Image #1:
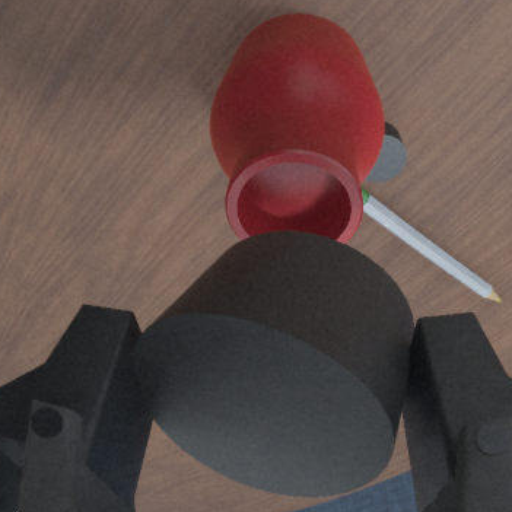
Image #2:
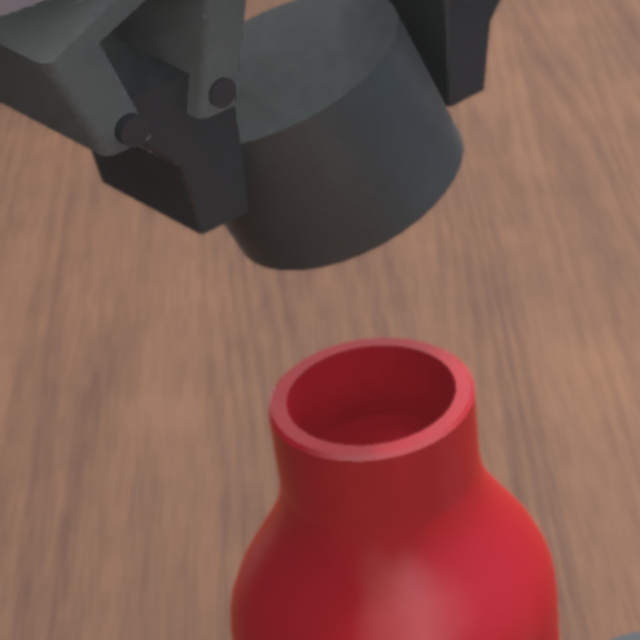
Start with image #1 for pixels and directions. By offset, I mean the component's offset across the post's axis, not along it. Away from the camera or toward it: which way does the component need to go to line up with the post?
away
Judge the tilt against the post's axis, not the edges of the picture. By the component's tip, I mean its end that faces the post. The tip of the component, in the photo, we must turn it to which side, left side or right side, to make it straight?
left
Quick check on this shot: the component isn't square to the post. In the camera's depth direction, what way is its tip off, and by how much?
Away from the camera, 11°
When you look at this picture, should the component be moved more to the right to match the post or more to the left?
left
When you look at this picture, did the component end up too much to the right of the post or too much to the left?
right
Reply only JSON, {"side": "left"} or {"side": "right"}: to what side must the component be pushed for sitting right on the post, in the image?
{"side": "left"}
